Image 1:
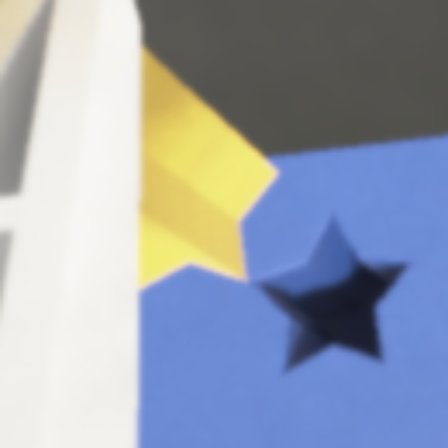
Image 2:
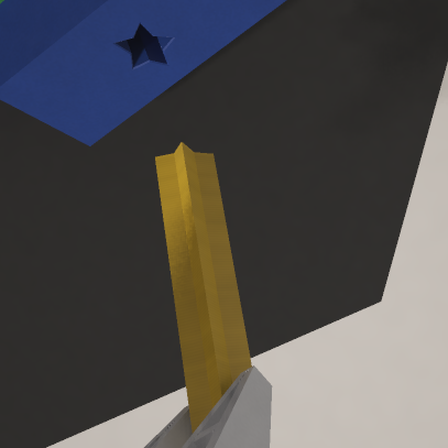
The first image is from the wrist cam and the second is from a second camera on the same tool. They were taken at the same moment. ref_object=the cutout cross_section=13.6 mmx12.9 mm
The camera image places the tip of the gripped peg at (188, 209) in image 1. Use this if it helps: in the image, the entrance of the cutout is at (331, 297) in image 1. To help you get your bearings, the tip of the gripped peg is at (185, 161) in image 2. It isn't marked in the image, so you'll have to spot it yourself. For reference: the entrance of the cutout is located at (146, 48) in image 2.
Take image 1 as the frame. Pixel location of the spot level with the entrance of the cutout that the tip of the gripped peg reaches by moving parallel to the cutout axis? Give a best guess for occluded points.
(332, 308)
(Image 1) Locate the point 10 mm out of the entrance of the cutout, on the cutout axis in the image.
(298, 274)
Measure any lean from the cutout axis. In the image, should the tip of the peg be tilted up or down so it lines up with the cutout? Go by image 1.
down
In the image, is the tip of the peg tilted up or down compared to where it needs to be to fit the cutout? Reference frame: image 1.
up
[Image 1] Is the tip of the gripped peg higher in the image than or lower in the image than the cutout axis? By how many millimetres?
lower, 0.9 mm
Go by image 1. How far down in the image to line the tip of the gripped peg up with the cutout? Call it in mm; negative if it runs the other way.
-0.9
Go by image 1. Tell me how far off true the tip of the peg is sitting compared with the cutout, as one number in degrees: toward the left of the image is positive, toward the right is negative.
7.3°
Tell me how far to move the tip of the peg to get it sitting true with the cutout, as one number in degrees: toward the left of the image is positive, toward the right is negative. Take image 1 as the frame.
-7.3°
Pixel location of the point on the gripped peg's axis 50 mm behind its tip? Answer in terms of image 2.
(216, 351)
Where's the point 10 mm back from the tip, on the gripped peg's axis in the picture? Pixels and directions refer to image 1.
(158, 188)
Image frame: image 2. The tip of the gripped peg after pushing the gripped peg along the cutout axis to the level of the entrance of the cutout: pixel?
(143, 46)
